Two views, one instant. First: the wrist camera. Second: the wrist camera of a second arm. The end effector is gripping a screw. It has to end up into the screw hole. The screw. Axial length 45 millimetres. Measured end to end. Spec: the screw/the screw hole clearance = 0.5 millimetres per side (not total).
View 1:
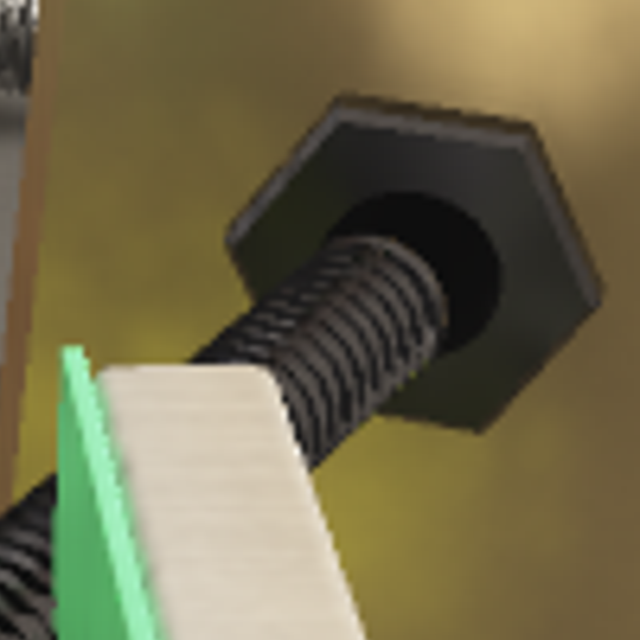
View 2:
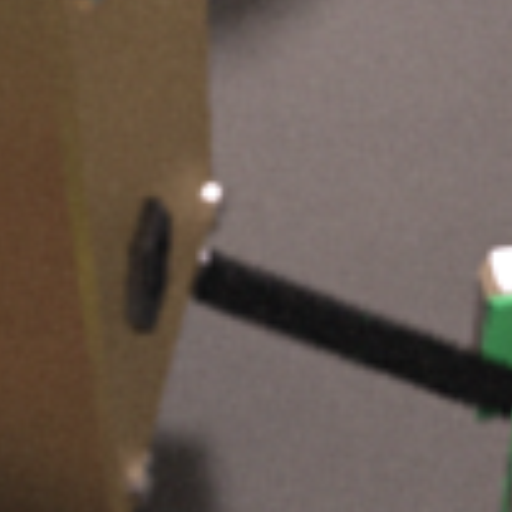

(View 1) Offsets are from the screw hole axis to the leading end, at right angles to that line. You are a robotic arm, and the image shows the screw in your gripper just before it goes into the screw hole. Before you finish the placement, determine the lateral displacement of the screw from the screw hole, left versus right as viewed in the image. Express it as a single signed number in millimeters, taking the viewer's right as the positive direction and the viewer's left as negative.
-0.9 mm
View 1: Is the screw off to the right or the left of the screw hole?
It's off to the left.
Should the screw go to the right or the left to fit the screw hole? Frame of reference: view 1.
It should go to the right.
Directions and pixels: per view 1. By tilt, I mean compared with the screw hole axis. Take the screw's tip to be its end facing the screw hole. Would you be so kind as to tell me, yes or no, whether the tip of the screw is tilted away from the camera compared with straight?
No
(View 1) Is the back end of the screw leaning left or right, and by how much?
Left, 16°
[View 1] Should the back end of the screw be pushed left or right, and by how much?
Right, 16°
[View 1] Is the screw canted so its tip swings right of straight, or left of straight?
Right
